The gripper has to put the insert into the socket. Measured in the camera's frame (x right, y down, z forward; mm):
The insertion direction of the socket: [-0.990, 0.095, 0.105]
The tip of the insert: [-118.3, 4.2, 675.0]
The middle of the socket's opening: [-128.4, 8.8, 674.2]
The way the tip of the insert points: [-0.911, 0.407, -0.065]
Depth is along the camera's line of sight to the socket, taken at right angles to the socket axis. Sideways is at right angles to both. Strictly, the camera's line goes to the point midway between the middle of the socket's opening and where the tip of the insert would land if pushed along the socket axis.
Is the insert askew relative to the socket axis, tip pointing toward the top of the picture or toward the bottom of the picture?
down

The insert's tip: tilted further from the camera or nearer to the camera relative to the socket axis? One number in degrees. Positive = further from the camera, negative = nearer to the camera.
-10

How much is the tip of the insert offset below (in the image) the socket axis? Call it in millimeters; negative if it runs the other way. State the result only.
-3.7

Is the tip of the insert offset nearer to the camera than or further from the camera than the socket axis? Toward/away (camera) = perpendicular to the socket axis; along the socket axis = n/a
further
